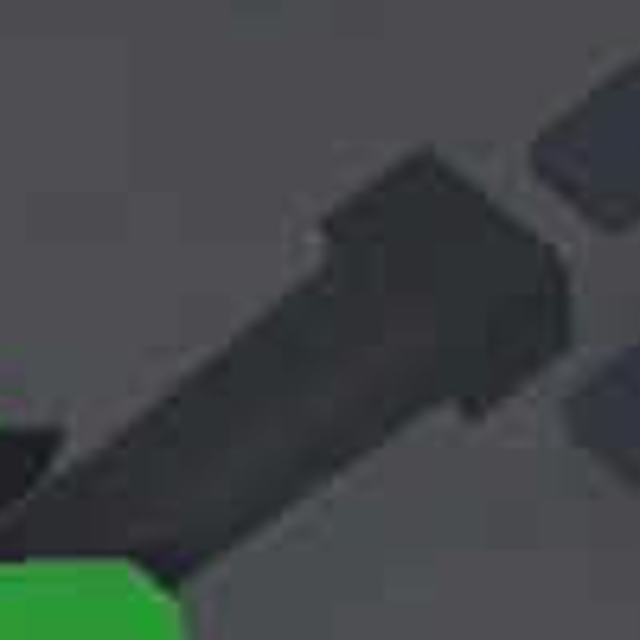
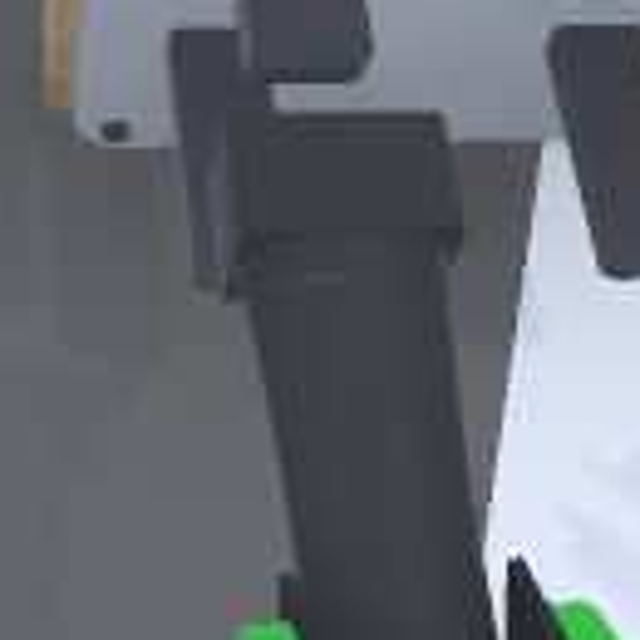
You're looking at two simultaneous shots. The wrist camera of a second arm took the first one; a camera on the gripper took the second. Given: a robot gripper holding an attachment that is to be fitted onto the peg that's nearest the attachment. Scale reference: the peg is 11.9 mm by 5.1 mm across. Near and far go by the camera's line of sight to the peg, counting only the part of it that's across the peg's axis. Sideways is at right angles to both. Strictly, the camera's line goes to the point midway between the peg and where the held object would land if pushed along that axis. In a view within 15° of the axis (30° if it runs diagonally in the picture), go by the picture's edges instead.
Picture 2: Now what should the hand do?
It's lined up and straight, so push it straight on.
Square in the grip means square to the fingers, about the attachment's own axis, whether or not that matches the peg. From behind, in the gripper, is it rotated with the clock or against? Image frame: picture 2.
with
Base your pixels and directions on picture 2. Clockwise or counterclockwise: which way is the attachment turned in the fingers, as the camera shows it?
clockwise
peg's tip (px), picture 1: (565, 194)
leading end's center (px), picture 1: (500, 243)
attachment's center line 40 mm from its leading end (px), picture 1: (149, 507)
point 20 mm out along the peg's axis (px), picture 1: (402, 316)
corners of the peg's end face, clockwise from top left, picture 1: (531, 159), (598, 212), (599, 229), (533, 176)
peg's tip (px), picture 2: (310, 75)
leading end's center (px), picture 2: (323, 148)
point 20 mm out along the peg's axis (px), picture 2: (340, 259)
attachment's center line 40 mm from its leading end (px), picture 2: (390, 566)
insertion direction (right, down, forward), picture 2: [-0.08, -0.83, 0.55]
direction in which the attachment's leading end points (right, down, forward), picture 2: [-0.08, -0.83, 0.55]
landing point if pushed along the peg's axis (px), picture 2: (311, 75)
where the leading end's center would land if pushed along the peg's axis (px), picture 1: (565, 194)
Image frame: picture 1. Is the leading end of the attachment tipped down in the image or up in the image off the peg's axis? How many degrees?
0°
